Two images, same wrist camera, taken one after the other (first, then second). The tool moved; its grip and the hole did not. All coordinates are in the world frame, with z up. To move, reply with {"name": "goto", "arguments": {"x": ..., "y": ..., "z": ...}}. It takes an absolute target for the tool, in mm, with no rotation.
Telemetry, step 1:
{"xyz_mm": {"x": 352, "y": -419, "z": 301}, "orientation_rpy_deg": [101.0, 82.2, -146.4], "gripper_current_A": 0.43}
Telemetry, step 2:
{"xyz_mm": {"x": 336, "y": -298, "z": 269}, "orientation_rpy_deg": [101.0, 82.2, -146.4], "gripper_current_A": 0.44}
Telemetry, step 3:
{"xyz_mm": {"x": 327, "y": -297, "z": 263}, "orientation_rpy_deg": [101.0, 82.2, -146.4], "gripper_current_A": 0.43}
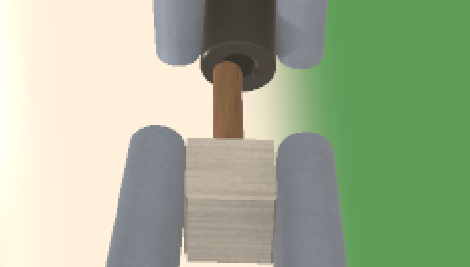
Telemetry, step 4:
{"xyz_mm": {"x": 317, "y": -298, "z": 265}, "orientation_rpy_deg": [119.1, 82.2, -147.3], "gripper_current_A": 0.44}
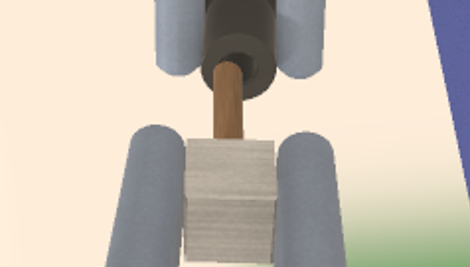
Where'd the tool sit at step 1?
{"x": 352, "y": -419, "z": 301}
